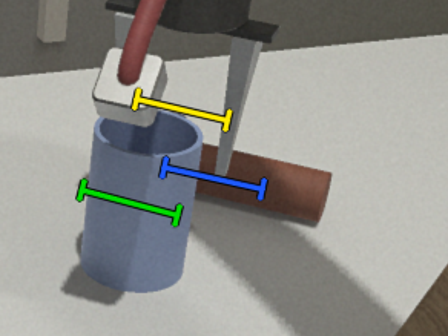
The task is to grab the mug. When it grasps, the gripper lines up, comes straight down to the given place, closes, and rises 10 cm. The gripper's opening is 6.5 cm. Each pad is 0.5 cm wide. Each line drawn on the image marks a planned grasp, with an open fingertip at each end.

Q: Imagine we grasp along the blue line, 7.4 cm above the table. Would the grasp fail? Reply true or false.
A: false
